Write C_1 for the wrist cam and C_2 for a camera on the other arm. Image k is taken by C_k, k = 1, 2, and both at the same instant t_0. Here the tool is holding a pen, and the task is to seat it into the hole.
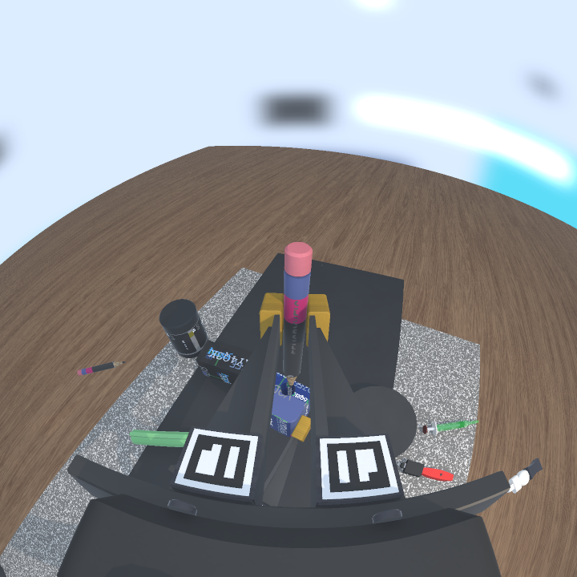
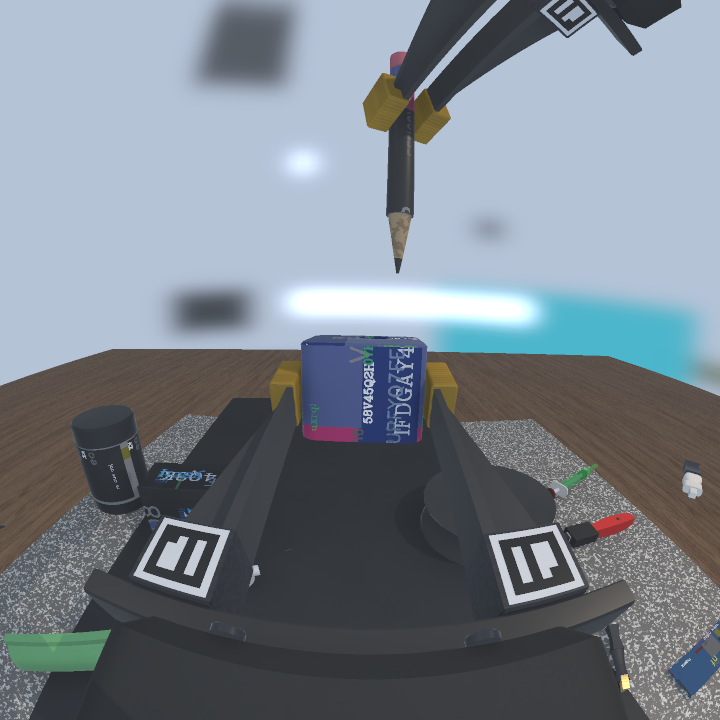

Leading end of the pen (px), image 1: (290, 387)
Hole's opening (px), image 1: (287, 388)
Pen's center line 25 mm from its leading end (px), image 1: (291, 367)
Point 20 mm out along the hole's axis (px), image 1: (287, 375)
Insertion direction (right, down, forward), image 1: [0.00, 0.77, 0.64]
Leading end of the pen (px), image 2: (397, 273)
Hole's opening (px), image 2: (374, 337)
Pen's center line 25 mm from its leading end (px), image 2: (400, 209)
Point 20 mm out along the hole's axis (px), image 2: (375, 288)
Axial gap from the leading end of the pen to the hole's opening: 25.2 mm
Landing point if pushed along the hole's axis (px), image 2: (396, 340)
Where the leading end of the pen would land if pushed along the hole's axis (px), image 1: (290, 403)

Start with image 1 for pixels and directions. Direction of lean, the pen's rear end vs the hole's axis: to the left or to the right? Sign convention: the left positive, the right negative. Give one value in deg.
-1

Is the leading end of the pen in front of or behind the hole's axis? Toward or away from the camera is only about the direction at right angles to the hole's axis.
In front

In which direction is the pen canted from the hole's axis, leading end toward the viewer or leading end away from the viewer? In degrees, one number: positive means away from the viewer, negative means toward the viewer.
1

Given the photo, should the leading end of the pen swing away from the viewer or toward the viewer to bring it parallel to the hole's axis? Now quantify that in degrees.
1 deg toward
